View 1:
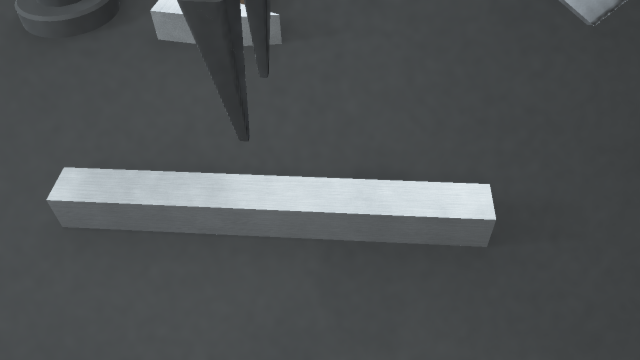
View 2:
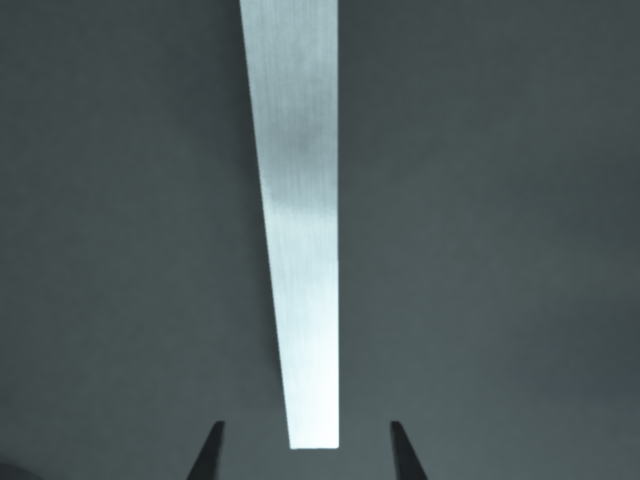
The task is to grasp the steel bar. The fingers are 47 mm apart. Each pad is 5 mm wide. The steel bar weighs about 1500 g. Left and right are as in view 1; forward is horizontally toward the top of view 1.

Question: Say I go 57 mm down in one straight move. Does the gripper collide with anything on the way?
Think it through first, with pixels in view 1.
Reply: Path of the gripper's tip: (254, 106) to (265, 182)
Height above the table: 94 mm to 37 mm
Nothing is in the way.
Answer: No.
